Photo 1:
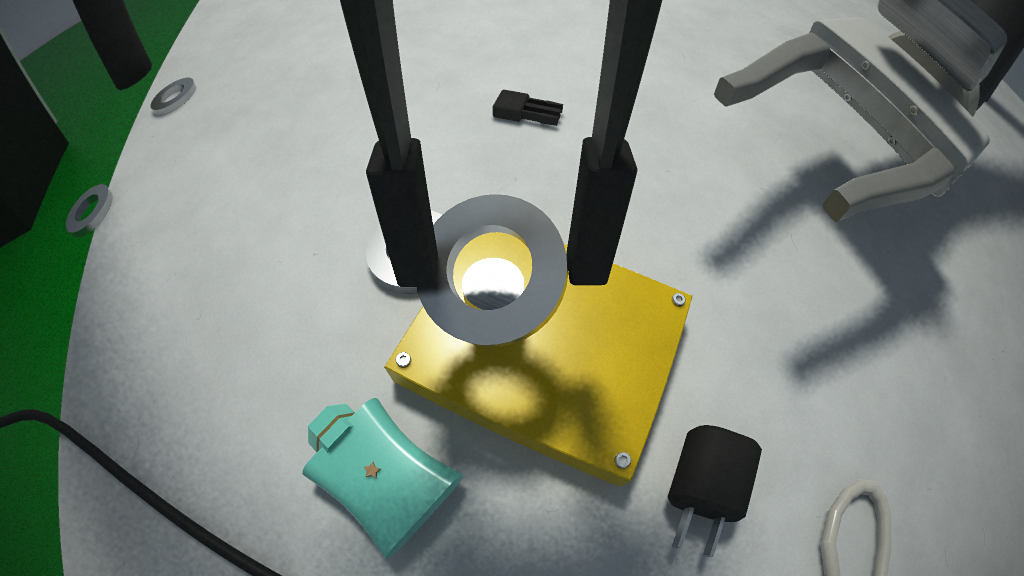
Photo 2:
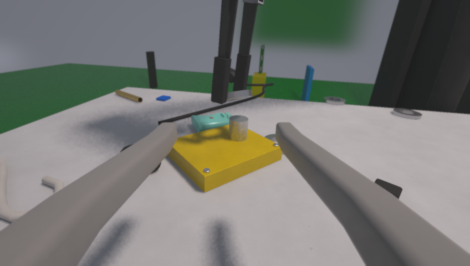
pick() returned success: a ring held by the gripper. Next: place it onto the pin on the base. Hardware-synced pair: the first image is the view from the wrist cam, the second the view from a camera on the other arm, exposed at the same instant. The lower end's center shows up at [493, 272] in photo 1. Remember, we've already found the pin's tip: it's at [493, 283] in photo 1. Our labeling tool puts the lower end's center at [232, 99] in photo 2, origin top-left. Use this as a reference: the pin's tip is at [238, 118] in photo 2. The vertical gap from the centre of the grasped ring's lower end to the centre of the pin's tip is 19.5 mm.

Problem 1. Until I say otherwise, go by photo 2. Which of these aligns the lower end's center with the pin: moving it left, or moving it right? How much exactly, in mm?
Right, 7.7 mm
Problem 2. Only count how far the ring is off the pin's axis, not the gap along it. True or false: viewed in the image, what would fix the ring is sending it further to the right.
True
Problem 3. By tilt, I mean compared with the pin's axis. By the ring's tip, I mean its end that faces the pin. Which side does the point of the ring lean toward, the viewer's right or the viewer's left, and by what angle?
The viewer's right, 12.3°
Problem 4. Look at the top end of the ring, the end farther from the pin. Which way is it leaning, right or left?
Left
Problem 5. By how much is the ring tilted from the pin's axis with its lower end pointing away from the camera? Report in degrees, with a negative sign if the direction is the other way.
-18.2
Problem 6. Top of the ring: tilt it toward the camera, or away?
Toward
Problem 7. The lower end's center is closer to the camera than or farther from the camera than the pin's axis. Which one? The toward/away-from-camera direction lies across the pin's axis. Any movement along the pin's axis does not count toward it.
Farther
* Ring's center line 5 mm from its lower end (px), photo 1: [489, 267]
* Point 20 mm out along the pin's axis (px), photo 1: [491, 248]
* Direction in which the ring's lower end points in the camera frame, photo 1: [0.17, 0.21, 0.96]
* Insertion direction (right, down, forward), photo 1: [-0.01, 0.52, 0.85]
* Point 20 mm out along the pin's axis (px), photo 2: [239, 100]
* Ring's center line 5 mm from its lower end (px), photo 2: [231, 95]
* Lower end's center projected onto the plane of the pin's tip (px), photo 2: [231, 117]
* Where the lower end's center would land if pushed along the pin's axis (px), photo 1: [494, 305]
